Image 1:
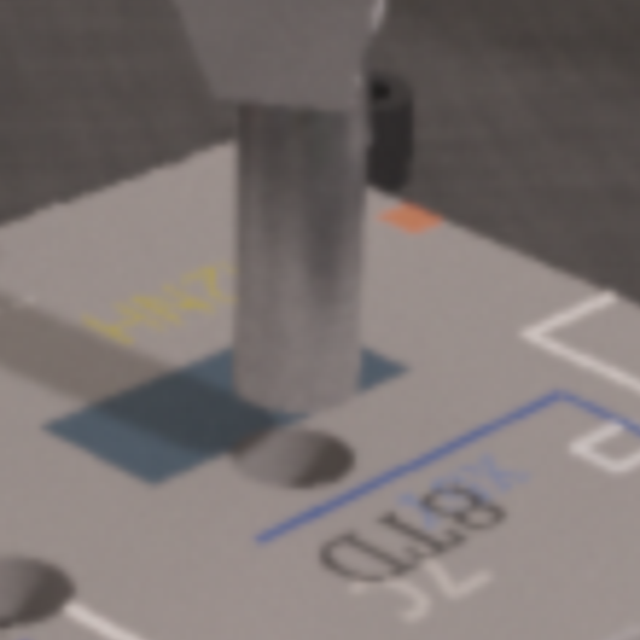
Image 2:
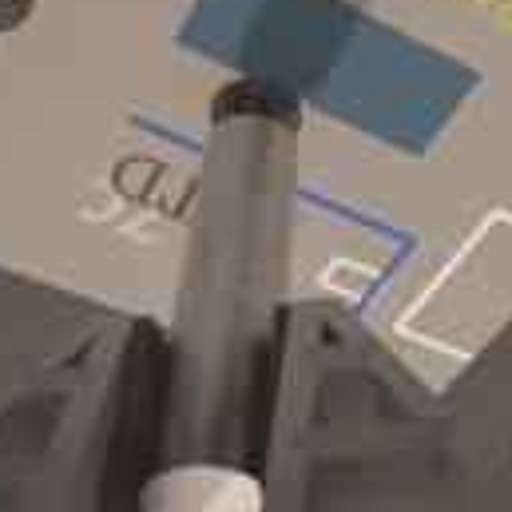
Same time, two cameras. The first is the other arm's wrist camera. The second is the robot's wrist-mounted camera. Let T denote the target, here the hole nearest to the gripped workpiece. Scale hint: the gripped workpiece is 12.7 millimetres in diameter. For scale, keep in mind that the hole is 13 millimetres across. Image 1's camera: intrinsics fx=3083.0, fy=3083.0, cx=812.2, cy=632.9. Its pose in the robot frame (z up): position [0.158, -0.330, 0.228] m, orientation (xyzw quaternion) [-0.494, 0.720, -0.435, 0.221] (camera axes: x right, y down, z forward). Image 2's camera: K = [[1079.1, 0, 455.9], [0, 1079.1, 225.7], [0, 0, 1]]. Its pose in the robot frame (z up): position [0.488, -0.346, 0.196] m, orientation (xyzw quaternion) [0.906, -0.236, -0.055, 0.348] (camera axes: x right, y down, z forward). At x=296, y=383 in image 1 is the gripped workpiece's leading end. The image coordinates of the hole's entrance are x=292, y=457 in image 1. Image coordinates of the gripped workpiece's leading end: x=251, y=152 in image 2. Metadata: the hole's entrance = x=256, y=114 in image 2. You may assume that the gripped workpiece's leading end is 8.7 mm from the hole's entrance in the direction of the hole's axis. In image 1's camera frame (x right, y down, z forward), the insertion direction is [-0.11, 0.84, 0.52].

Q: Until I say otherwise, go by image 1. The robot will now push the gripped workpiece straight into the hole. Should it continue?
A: Yes. It's lined up and straight, so push it straight in.
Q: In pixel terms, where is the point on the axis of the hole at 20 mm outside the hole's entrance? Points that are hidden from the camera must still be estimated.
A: x=297, y=283
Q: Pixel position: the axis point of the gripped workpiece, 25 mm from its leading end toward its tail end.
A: x=302, y=157
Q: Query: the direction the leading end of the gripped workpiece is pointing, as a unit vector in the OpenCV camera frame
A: [-0.11, 0.84, 0.52]
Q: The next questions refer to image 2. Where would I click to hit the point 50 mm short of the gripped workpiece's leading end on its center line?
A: x=213, y=452
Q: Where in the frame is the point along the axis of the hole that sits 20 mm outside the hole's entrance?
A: x=244, y=205
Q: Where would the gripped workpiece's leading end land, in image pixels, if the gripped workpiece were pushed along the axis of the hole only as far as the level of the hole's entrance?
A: x=256, y=115
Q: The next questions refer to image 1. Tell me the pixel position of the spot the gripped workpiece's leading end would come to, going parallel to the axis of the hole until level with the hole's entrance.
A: x=294, y=457
